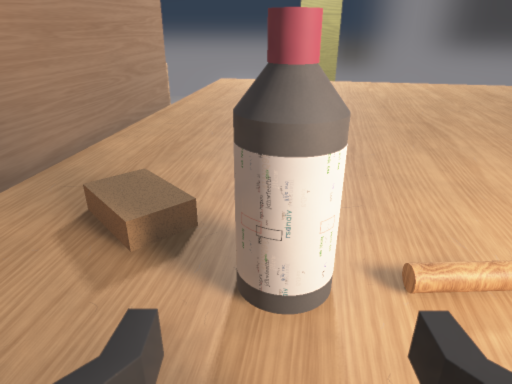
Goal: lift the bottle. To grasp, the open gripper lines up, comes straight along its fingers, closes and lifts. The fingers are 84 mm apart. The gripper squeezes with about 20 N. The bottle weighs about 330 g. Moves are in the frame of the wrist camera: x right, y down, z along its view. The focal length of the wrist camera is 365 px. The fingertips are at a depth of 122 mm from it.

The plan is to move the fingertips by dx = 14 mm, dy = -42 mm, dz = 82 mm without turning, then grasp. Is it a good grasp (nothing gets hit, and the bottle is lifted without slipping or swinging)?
No.

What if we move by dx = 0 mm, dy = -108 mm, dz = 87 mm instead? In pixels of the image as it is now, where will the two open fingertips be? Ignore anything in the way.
(200, 85) and (347, 86)

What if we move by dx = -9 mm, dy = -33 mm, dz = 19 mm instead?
(149, 227) and (366, 228)

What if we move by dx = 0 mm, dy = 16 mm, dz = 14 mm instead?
(171, 359) and (396, 361)

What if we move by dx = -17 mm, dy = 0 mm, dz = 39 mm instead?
(145, 298) and (335, 299)
